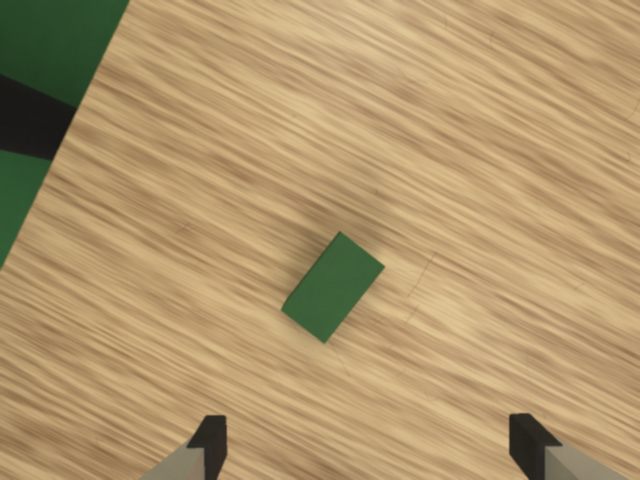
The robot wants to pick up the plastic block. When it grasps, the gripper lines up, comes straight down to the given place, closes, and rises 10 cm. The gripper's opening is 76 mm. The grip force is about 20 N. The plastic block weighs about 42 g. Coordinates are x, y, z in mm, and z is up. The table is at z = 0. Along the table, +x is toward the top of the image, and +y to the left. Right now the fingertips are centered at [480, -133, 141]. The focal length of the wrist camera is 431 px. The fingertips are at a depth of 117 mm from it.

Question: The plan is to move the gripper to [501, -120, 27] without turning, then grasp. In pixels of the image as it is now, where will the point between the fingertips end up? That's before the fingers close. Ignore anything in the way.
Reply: [323, 288]

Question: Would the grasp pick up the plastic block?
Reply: Yes.

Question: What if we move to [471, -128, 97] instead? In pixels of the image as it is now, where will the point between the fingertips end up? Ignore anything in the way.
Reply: [341, 398]

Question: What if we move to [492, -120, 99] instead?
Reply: [321, 346]

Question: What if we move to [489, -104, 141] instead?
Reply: [259, 401]

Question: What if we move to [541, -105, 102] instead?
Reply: [279, 212]

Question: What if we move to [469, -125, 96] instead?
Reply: [335, 401]

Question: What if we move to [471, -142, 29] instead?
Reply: [365, 345]

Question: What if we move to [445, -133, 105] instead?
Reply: [357, 478]
